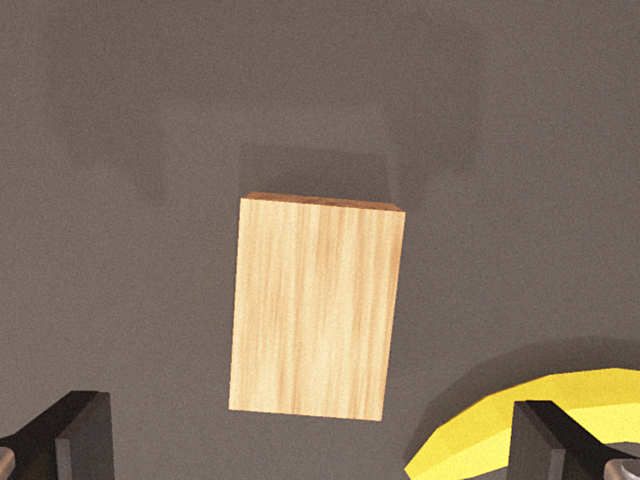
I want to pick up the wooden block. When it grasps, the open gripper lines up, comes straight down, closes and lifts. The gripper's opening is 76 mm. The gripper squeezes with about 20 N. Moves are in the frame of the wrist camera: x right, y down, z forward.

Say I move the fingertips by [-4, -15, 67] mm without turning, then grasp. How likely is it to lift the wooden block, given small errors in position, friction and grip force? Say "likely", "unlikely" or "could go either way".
likely

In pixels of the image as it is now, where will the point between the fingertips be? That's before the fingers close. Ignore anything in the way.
[301, 318]
